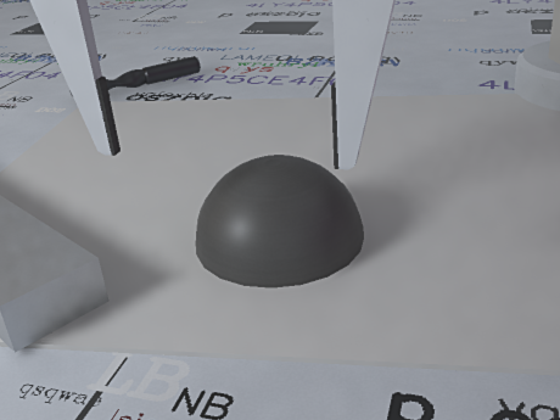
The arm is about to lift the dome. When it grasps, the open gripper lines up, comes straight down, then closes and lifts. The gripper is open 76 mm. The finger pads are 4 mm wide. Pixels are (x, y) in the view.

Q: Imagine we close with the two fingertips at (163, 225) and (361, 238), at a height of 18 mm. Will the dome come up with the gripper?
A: No
